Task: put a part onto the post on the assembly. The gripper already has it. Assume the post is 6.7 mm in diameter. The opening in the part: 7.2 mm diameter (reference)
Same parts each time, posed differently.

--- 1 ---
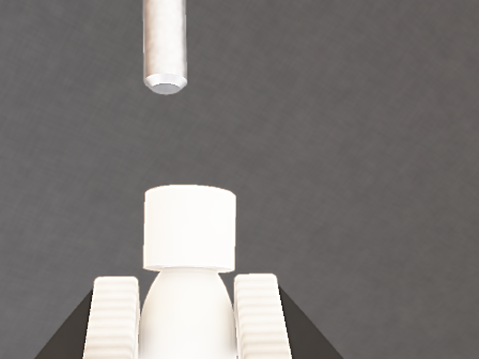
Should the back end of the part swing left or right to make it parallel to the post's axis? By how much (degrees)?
right, 2°

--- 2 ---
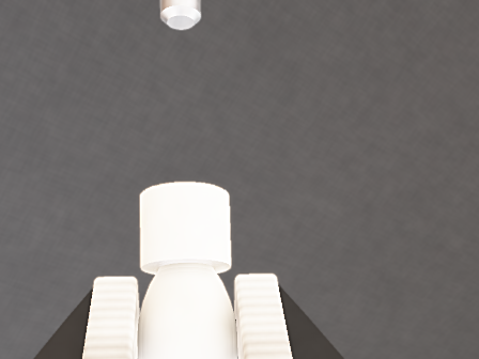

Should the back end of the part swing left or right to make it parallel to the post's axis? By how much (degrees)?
0°

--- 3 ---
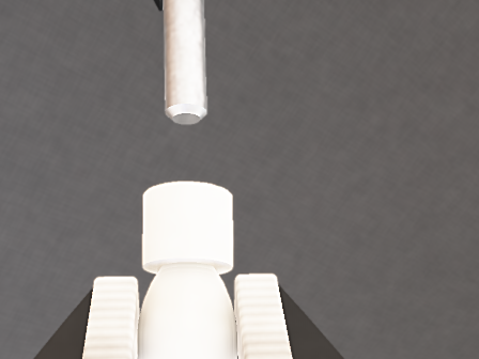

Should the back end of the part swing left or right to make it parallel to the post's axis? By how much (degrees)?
right, 1°

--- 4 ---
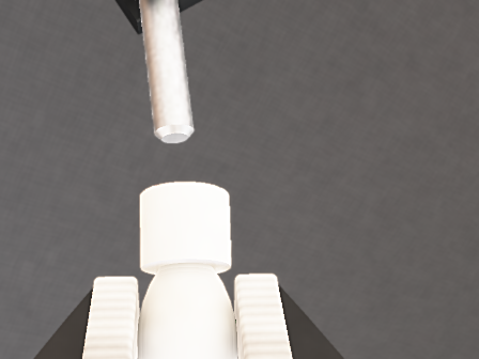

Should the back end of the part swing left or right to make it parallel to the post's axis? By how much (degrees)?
right, 5°

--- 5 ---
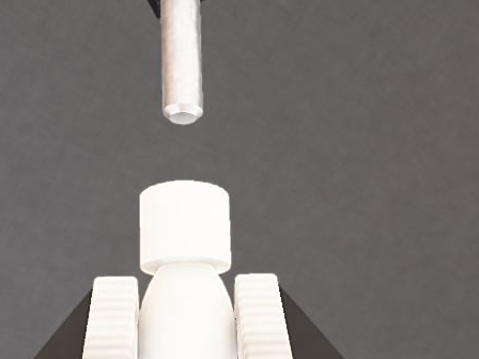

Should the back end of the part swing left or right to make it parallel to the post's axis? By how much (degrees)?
0°
